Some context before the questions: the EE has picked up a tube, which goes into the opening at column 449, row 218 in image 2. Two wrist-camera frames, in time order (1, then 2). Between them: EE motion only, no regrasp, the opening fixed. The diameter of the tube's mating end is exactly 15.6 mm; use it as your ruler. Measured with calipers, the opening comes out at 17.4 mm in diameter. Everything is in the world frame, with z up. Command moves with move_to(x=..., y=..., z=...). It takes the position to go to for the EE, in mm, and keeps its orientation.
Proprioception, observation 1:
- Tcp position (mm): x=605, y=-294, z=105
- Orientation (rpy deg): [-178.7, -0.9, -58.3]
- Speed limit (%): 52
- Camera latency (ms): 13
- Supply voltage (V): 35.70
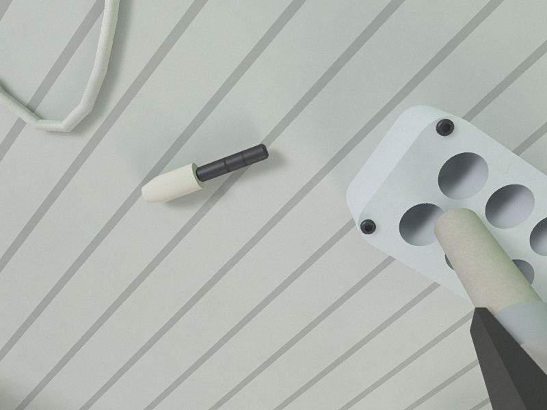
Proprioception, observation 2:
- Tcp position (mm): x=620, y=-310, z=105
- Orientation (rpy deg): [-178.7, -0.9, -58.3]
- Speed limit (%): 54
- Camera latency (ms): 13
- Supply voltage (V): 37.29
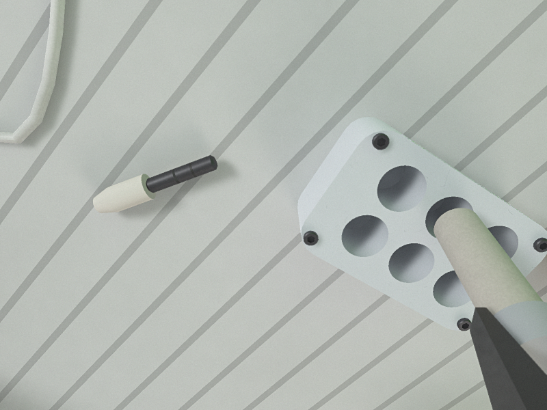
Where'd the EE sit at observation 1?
x=605, y=-294, z=105
